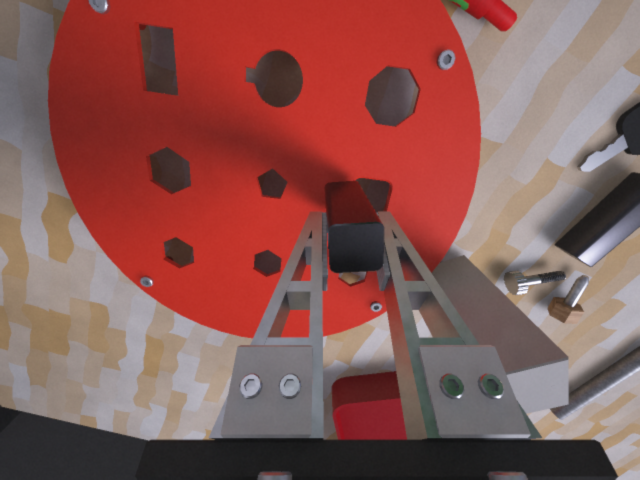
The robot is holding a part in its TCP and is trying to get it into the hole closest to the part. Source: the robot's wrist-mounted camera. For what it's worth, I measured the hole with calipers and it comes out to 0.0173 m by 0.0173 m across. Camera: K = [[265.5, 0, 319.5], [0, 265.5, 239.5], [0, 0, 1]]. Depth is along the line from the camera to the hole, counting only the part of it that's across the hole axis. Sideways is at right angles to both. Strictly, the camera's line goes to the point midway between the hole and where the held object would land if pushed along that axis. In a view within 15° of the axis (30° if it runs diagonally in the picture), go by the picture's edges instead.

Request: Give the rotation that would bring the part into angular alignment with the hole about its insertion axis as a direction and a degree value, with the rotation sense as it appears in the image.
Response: clockwise 12 deg

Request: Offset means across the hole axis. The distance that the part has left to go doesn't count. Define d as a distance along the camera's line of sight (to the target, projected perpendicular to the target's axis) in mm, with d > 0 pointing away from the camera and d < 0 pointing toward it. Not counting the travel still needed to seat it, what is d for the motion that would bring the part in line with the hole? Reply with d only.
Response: 6.5

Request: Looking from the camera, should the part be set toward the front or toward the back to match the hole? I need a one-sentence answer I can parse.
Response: It should be set toward the back.

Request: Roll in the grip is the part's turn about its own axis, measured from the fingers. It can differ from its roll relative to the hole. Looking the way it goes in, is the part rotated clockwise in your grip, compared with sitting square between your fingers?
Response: No

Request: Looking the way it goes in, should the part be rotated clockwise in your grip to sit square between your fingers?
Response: Yes

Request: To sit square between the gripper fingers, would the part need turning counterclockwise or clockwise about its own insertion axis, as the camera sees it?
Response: Clockwise

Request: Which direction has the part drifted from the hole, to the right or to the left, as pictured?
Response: It has drifted to the left.
